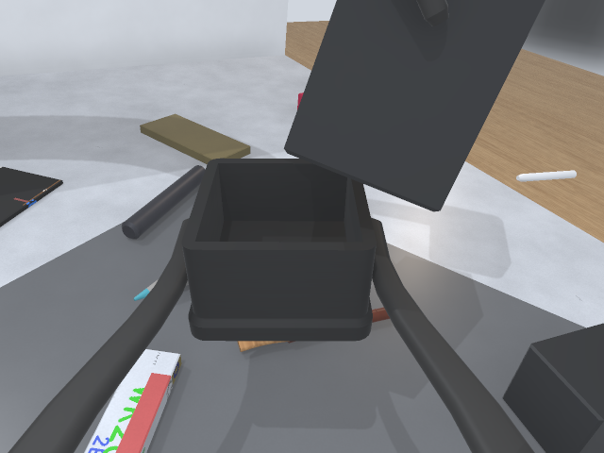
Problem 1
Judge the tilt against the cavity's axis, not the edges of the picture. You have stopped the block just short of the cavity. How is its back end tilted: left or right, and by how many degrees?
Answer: Right, 18.9°

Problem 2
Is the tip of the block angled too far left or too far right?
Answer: Too far left

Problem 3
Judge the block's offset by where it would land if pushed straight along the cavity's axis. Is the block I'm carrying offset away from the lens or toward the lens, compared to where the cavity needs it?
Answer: It's offset toward the lens.

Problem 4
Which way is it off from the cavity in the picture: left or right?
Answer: Right

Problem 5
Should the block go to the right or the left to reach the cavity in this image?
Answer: The left

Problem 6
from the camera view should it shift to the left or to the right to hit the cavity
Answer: to the left

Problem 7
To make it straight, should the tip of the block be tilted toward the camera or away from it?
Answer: The tip should be tilted 15.5° away from the camera.

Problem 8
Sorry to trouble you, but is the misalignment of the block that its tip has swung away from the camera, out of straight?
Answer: No
